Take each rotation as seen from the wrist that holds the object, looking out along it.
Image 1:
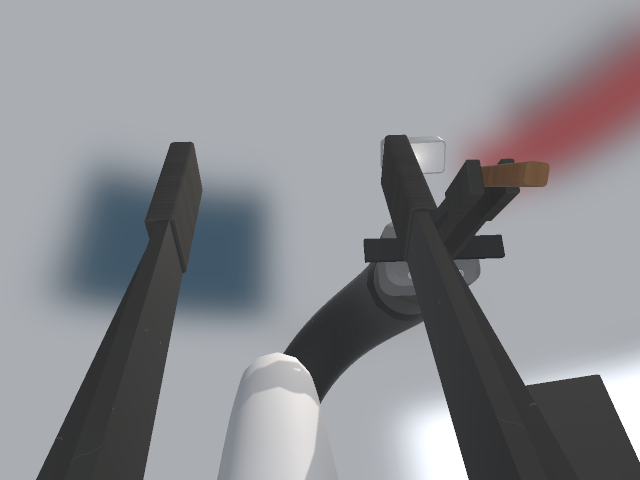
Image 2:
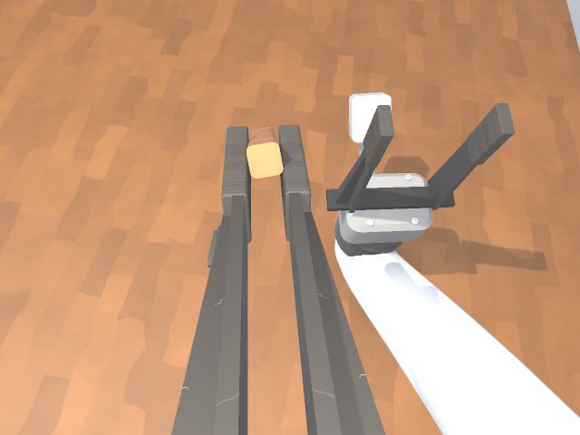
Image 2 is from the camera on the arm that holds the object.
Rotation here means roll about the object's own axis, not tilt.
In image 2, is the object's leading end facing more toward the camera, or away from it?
Away

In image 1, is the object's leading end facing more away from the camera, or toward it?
Toward

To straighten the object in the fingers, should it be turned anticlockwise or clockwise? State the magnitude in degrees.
8° clockwise
